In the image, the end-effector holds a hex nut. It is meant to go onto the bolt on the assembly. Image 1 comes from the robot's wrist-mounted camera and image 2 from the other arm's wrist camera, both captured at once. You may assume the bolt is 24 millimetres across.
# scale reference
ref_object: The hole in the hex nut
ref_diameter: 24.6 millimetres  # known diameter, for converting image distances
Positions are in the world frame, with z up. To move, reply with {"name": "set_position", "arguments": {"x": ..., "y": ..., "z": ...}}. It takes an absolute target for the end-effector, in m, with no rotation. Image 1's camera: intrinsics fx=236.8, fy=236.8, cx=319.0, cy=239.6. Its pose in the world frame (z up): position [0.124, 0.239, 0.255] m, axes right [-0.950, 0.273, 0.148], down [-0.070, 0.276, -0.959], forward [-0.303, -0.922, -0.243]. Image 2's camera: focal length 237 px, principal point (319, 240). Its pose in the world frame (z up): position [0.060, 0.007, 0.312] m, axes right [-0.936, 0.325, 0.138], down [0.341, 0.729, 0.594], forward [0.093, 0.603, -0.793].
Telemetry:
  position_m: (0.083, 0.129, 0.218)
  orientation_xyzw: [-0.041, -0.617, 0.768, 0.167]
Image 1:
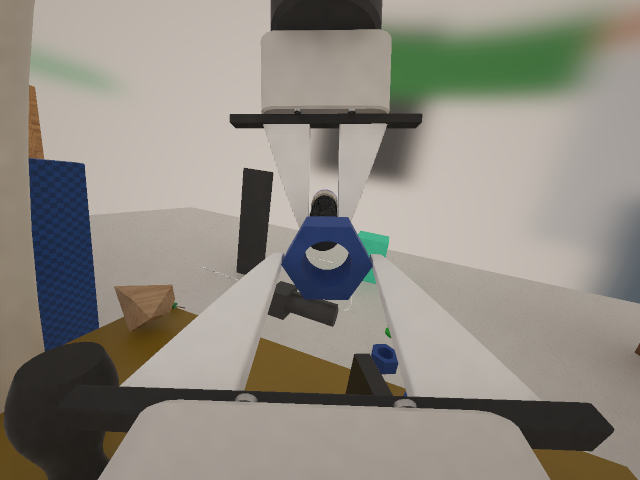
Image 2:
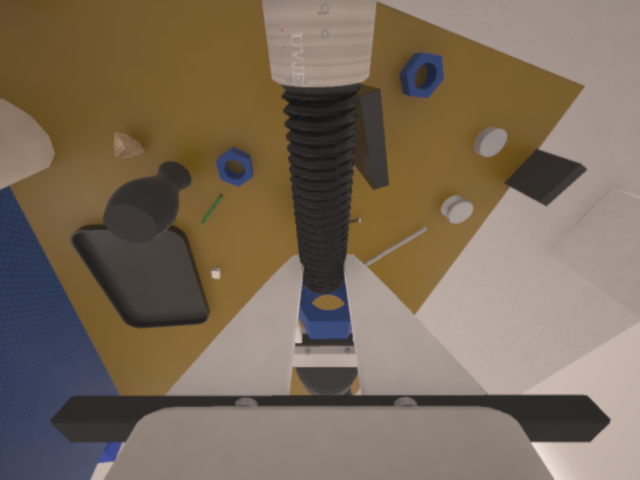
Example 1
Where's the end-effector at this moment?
(0.083, 0.129, 0.218)
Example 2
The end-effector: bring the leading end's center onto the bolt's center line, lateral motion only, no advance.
{"name": "set_position", "arguments": {"x": 0.086, "y": 0.128, "z": 0.221}}
